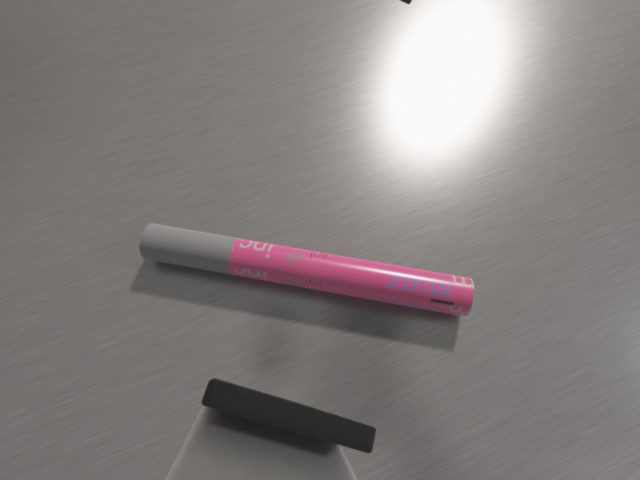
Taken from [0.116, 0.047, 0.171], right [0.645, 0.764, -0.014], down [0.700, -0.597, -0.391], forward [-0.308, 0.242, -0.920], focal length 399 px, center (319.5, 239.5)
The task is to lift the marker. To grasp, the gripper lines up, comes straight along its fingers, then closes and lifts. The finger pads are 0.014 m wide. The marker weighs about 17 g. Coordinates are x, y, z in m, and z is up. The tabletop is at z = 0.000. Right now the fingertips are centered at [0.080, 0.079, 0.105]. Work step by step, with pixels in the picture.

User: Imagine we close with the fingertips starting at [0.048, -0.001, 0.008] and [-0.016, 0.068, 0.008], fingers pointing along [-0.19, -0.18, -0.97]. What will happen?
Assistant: Open fingertips: [124, 351] and [184, 155]
Their height above the table: 0.008 m
Way in: clear.
The fingers overlap it by 0.010 m from their tips.
Width at the pads: 0.016 m
Once gripped, the pads press on it head-on.
Weight: about 17 g
Center of mass: [302, 268]
The pads can hold that.
Answer: It's held firmly, and lifts cleanly.
